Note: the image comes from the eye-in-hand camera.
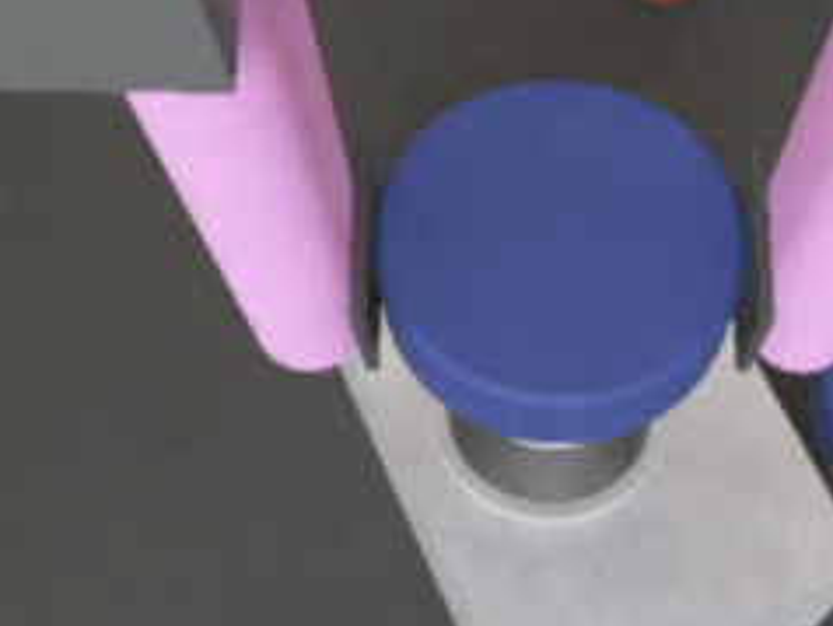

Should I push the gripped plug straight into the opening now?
Yes. It's lined up and straight, so slide it straight in.
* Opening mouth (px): (550, 407)
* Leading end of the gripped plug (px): (553, 364)
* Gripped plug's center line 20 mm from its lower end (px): (557, 297)
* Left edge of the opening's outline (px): (447, 400)
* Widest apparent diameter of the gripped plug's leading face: 182 px
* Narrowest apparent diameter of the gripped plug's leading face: 163 px
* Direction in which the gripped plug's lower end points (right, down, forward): [-0.07, 0.34, 0.94]
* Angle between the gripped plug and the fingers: 6°
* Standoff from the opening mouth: 15.4 mm
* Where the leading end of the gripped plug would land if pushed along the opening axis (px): (550, 407)
